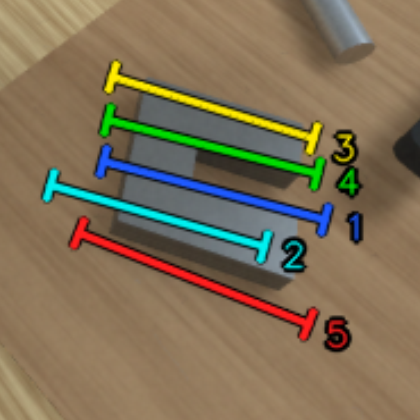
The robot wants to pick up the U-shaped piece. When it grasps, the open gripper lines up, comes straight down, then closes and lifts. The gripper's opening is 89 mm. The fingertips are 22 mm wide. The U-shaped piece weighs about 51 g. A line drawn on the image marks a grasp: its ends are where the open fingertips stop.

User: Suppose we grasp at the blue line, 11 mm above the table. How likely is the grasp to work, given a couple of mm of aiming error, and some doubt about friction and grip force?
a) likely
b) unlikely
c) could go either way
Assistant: a
